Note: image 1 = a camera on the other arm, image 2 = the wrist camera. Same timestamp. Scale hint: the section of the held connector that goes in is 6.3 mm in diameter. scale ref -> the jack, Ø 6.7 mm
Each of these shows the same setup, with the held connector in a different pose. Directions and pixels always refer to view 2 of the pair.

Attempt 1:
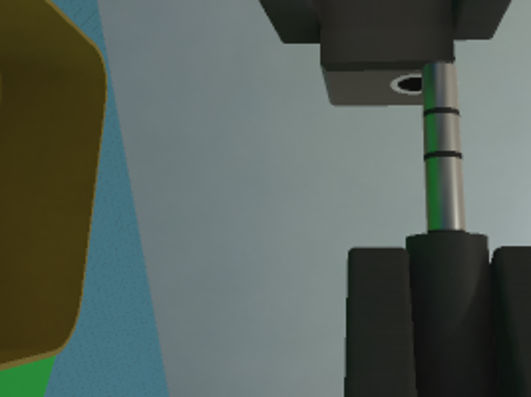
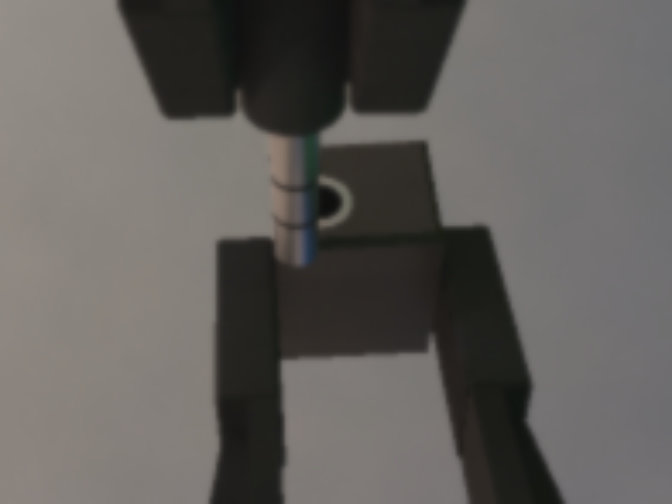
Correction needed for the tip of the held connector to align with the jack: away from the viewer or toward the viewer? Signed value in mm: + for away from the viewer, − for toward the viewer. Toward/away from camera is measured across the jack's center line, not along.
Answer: 9.2
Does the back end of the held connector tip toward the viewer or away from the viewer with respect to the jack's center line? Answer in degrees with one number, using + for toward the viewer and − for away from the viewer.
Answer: -3
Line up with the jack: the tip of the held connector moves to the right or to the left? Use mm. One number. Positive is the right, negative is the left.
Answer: 3.4
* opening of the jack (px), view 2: (319, 201)
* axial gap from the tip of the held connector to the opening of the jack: 0.3 mm

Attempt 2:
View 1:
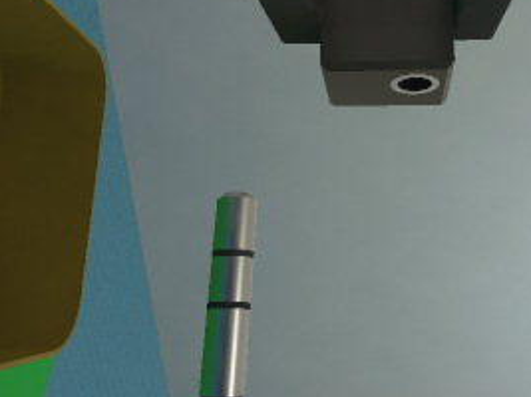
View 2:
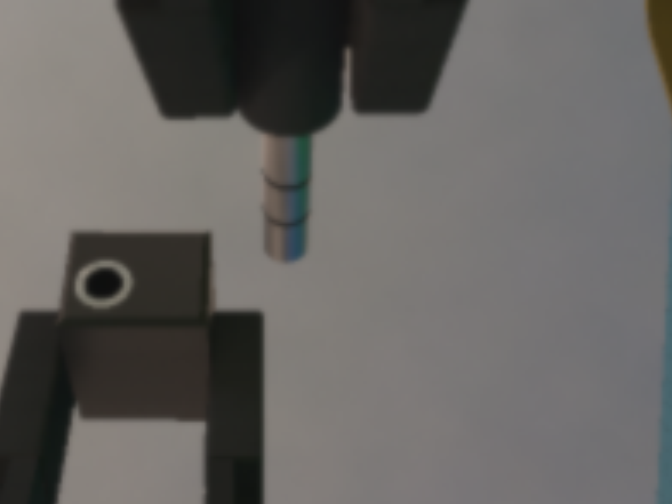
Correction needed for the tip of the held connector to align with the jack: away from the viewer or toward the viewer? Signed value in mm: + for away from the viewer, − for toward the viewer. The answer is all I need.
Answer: 14.3
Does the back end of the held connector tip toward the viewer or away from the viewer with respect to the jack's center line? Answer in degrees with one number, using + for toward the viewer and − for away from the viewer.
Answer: 0
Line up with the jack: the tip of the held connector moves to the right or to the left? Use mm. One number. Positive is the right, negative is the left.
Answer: -28.1
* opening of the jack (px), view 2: (103, 283)
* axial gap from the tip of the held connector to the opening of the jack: 23.6 mm
